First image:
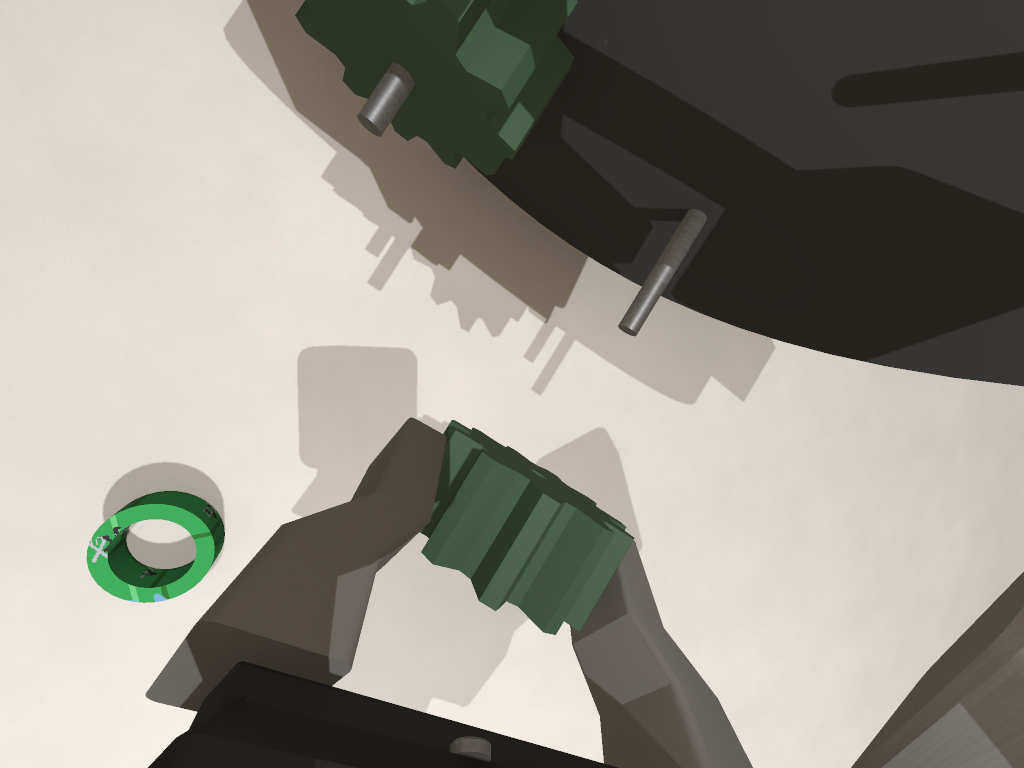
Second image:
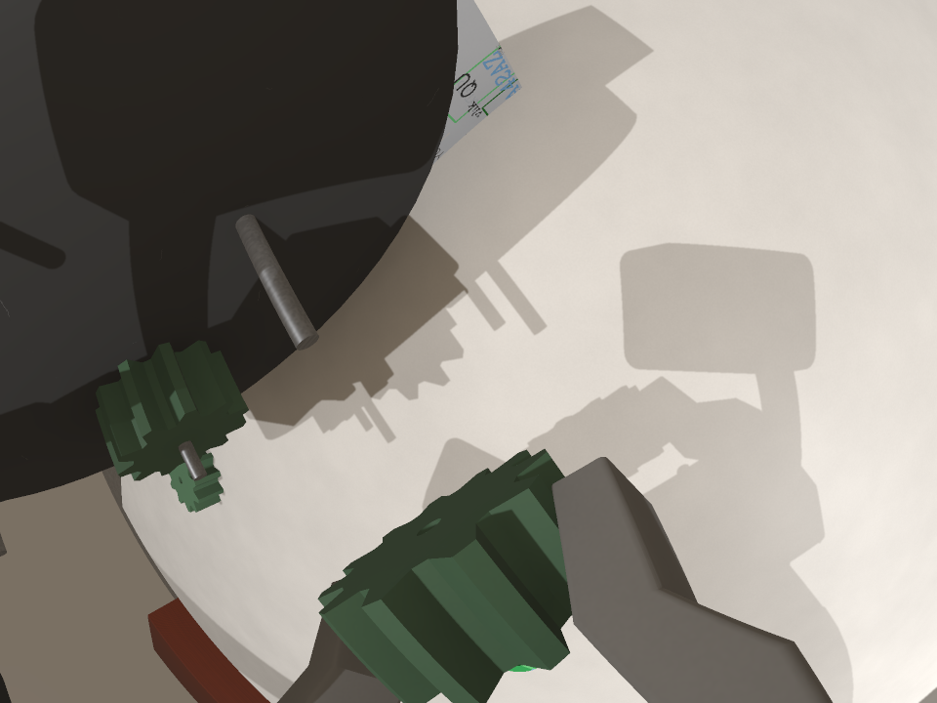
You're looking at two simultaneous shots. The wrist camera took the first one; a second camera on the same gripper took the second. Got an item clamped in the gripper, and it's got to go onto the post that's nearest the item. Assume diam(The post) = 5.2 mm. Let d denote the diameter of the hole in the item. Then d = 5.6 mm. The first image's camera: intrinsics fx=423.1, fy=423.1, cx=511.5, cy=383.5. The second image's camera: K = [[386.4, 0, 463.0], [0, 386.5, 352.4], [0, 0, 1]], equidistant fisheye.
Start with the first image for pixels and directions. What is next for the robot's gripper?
It's lined up and straight, so push it straight on.

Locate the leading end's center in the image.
(539, 474)

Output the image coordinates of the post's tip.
(627, 330)

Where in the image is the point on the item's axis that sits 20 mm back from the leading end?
(497, 544)

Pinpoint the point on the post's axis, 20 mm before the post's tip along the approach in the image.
(586, 397)

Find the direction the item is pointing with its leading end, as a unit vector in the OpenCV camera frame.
[0.52, -0.85, 0.05]

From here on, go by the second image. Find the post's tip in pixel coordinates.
(307, 342)

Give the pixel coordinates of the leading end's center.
(428, 527)

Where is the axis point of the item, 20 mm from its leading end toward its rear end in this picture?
(489, 602)

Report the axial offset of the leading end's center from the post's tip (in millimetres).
42.6 mm

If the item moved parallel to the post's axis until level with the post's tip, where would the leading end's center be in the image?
(307, 342)

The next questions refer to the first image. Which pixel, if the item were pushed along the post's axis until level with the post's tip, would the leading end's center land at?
(627, 330)
